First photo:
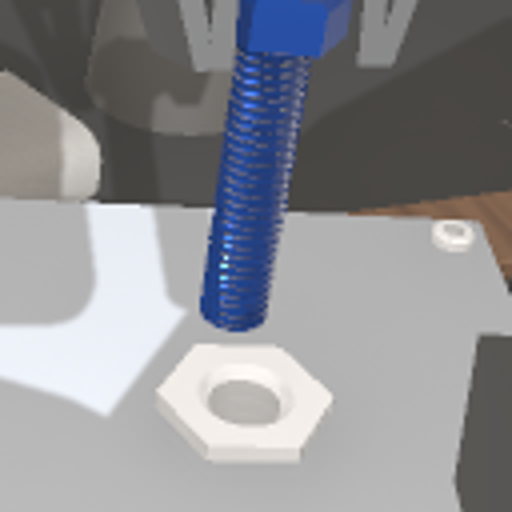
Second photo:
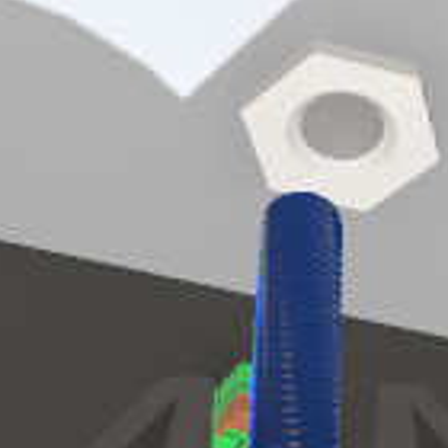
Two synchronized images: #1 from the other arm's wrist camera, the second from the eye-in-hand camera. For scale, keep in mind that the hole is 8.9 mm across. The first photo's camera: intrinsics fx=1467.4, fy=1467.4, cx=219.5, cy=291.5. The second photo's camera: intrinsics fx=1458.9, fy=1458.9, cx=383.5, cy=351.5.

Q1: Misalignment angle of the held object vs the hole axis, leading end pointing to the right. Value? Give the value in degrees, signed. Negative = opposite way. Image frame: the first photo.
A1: 0
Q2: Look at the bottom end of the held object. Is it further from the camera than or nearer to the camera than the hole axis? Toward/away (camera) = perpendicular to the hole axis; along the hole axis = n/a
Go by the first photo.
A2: Nearer
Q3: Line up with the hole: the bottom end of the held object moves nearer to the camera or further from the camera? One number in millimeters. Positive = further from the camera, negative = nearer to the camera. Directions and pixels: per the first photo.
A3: 1.8
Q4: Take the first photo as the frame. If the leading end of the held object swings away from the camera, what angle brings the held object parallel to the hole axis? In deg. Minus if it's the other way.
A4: 2
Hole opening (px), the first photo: (246, 394)
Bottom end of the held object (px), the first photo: (232, 313)
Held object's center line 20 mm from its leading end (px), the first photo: (257, 159)
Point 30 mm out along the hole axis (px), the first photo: (281, 182)
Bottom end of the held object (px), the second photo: (302, 220)
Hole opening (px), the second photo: (341, 136)
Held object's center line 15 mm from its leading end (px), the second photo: (297, 327)
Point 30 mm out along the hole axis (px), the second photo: (331, 346)
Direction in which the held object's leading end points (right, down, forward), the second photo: [-0.01, -0.71, 0.70]
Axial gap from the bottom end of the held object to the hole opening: 12.9 mm
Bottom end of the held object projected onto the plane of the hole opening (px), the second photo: (308, 136)
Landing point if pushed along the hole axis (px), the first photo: (219, 399)
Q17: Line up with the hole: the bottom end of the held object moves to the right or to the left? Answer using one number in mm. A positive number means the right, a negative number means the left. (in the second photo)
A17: 3.5
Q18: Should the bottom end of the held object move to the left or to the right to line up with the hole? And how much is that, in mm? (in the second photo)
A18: 3.5 mm right
